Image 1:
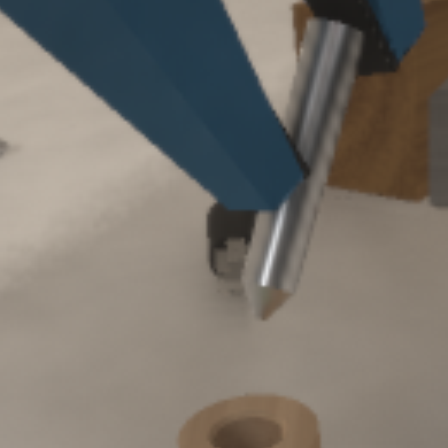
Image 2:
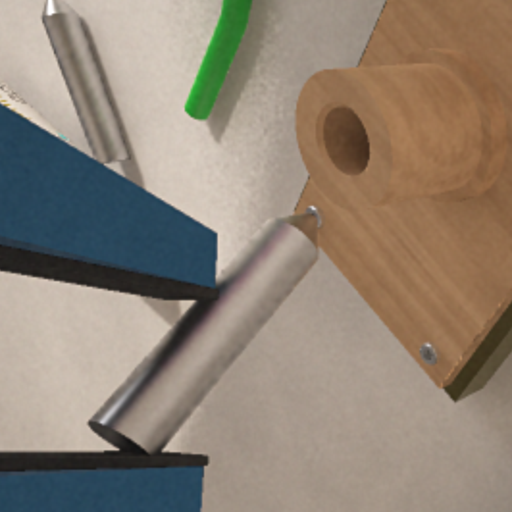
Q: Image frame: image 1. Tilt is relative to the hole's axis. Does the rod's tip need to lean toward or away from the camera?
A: It needs to lean away from the camera.

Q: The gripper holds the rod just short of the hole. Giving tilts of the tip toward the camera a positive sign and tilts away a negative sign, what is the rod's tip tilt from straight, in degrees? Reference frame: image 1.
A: +20°

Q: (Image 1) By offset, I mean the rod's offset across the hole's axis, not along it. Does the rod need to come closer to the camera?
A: Yes.

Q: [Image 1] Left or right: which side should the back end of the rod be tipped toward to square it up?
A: Left

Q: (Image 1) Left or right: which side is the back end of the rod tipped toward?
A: Right

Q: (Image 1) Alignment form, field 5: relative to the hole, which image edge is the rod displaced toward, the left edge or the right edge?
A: Right edge

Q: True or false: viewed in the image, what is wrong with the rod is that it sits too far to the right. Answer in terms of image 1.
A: True
